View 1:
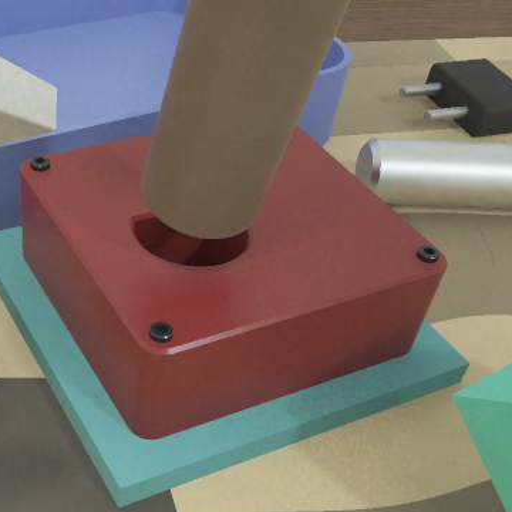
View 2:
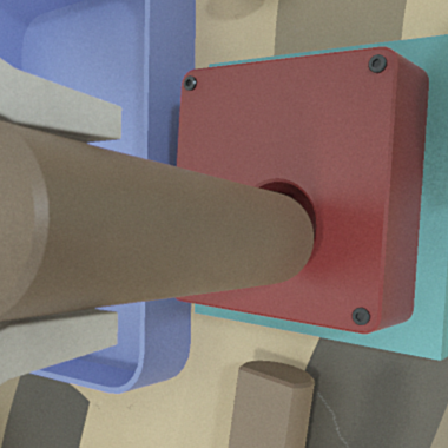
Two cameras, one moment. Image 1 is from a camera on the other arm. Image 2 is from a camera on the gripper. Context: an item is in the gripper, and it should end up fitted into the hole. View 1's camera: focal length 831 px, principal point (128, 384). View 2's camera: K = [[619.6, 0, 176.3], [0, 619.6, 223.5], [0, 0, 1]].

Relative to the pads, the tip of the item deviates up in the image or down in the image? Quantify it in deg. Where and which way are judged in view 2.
Down, 2 degrees
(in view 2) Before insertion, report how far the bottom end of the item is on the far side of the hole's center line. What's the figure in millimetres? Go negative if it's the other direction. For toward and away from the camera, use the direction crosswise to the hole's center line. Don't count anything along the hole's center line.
-6.4
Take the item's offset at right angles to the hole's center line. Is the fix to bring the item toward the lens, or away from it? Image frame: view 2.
Away from the lens, 6.4 mm.
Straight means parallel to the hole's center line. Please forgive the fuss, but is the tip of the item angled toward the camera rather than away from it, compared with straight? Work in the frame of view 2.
No
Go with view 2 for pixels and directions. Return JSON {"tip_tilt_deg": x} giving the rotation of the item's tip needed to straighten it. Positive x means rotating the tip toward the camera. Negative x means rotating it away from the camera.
{"tip_tilt_deg": 11}
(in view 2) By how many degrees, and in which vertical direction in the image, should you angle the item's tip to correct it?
2° up
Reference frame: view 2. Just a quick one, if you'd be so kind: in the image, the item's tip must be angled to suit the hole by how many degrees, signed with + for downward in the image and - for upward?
-2°
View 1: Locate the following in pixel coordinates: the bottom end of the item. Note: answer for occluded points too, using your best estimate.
(198, 197)
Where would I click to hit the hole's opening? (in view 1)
(191, 227)
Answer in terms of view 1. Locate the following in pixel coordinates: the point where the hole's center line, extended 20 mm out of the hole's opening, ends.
(202, 157)
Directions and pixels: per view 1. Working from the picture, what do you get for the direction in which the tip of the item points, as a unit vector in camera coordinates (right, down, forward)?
[-0.18, 0.55, 0.82]
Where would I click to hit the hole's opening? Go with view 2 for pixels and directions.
(274, 225)
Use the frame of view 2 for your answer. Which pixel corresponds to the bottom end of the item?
(269, 238)
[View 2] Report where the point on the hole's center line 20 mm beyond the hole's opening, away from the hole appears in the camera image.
(241, 224)
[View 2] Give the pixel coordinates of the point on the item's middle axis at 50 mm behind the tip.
(198, 233)
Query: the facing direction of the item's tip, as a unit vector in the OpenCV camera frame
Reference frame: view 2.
[0.47, 0.04, 0.88]
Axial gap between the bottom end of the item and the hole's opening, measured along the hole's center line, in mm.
14.0 mm
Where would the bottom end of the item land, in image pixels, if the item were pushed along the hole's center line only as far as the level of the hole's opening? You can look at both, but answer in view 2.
(291, 238)
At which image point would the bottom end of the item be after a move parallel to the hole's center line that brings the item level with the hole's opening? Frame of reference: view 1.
(191, 246)
